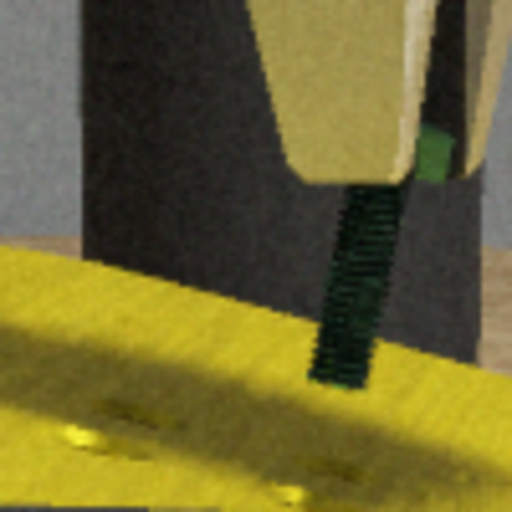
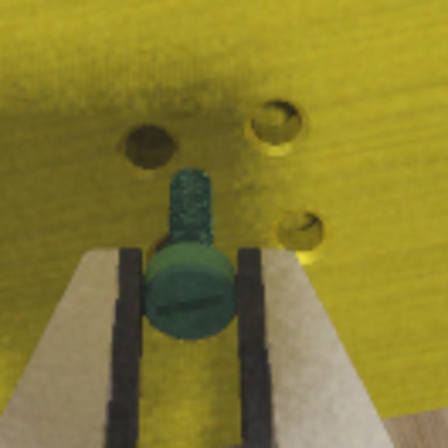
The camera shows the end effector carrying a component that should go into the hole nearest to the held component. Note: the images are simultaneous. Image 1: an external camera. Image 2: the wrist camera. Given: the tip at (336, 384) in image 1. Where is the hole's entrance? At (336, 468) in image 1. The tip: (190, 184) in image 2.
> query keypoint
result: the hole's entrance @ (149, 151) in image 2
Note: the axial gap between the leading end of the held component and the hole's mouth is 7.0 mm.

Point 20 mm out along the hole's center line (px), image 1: (401, 214)
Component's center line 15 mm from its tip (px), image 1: (377, 187)
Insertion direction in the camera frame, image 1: [-0.27, 0.94, 0.20]
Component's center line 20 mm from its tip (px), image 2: (190, 305)
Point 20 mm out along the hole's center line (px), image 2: (143, 252)
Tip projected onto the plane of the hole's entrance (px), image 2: (190, 152)
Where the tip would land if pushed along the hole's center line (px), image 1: (313, 474)
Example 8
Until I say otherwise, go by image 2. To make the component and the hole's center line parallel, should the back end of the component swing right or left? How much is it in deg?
0 degrees
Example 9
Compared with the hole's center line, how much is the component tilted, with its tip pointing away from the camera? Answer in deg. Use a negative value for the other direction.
-3
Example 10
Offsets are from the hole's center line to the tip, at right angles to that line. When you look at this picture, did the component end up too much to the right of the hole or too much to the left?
right
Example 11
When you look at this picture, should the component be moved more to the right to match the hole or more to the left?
left
